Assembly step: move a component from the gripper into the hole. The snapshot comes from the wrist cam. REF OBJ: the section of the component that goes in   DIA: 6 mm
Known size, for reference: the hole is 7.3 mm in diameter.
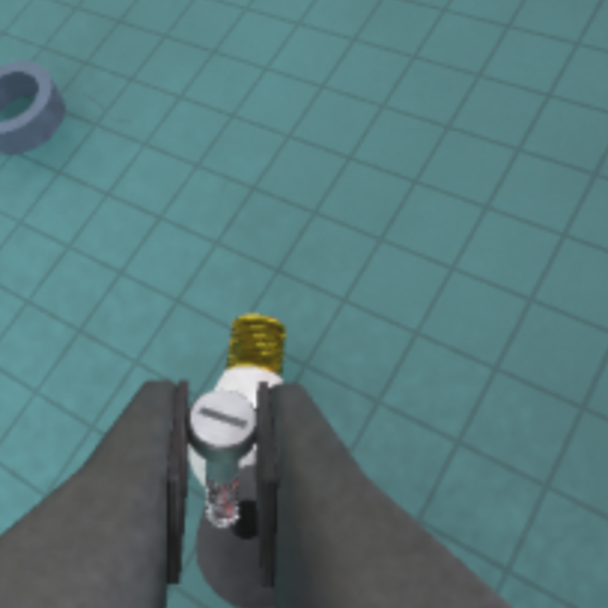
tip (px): (221, 513)
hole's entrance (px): (247, 519)
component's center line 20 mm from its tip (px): (222, 454)
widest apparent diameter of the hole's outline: 40 px
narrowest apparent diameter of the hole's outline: 38 px
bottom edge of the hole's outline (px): (247, 539)
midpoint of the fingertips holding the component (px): (222, 425)
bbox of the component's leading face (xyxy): [205, 498, 237, 528]
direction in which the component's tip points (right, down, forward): [0.02, 0.72, 0.69]
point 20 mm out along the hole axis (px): (222, 490)
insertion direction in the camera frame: [0.26, 0.52, 0.81]
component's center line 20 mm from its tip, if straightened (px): (193, 482)
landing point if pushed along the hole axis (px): (228, 521)
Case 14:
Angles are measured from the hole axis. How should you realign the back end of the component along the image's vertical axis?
Tilt it down
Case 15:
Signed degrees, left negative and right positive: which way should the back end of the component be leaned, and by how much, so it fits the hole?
-13°
